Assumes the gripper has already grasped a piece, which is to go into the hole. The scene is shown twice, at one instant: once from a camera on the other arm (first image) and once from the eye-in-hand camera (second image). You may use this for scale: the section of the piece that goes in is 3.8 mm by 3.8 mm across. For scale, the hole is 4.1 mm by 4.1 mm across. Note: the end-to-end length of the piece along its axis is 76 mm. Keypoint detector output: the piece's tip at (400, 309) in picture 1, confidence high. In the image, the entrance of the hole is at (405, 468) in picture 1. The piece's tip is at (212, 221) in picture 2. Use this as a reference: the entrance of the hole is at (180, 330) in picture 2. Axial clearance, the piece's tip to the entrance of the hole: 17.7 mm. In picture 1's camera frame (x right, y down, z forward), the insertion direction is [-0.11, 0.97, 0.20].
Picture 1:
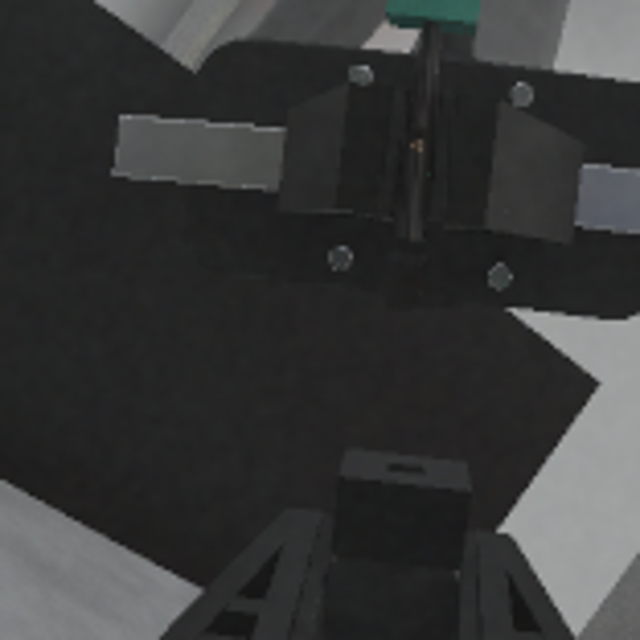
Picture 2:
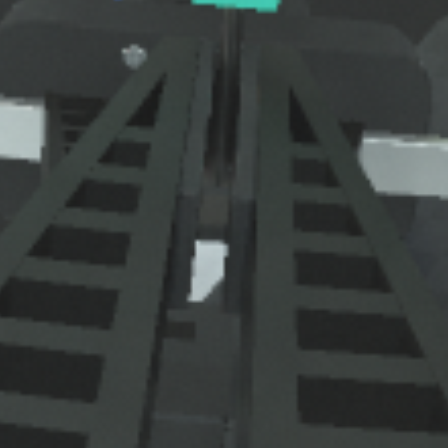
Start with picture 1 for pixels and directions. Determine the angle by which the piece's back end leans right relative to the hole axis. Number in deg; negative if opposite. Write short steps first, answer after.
Tip at (400, 309)
30 mm back along its center line: (430, 37)
If it were straight, that would be at (430, 37)
The difference has a component of 0.0 px right
At about 9.25 px/mm, that's 0.0 / 9.25 = 0.0 mm
Its back end leans asin(0.0 / 30) = 0° that way
So: 0
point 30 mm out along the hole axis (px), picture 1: (437, 200)
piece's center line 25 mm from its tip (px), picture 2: (230, 41)
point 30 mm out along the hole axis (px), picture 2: (199, 134)
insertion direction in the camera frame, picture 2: [-0.09, 0.93, 0.35]
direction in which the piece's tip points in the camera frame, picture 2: [-0.09, 0.93, 0.35]
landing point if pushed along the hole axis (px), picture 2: (200, 332)
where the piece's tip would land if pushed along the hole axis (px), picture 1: (382, 466)
